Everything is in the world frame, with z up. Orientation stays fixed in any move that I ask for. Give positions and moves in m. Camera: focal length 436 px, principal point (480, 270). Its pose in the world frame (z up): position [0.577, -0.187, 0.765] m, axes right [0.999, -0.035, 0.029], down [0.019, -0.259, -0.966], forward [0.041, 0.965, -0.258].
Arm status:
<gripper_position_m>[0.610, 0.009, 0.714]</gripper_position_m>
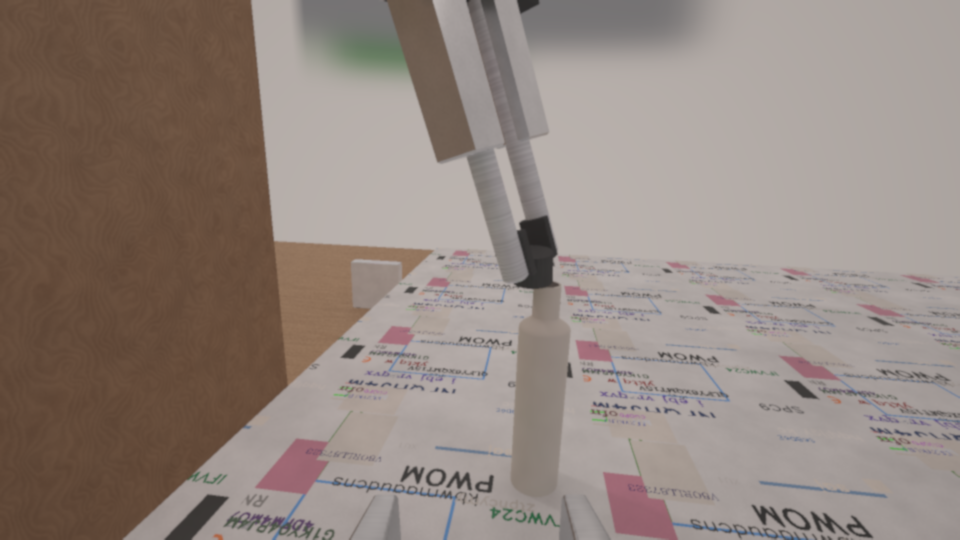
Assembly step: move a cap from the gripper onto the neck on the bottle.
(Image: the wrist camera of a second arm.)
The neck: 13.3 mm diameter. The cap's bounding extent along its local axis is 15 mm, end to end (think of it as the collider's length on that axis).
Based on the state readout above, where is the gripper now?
[0.610, 0.009, 0.714]
